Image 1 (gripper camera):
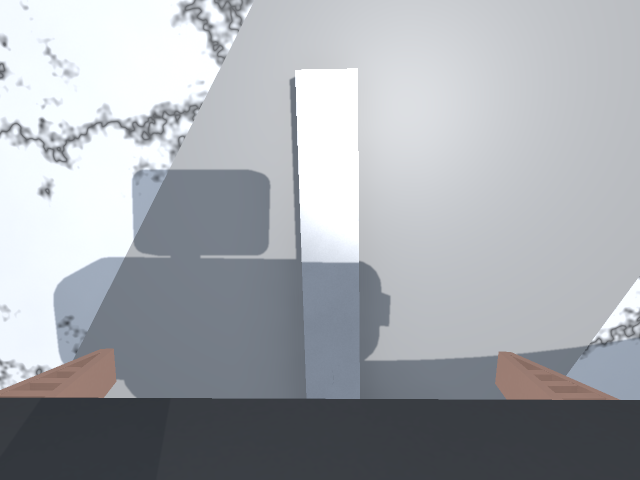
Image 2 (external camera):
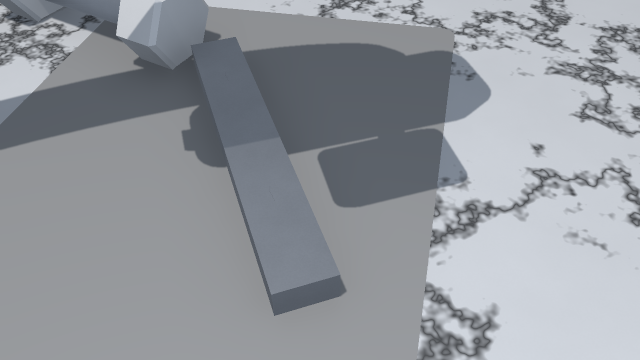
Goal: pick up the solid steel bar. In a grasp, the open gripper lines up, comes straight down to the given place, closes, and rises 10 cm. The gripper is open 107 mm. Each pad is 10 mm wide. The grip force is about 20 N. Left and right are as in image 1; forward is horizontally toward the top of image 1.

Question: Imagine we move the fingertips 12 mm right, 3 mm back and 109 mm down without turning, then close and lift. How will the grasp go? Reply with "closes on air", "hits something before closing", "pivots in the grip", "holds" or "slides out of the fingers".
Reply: holds

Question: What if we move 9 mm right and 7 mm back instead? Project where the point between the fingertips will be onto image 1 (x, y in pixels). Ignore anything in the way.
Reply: [341, 387]
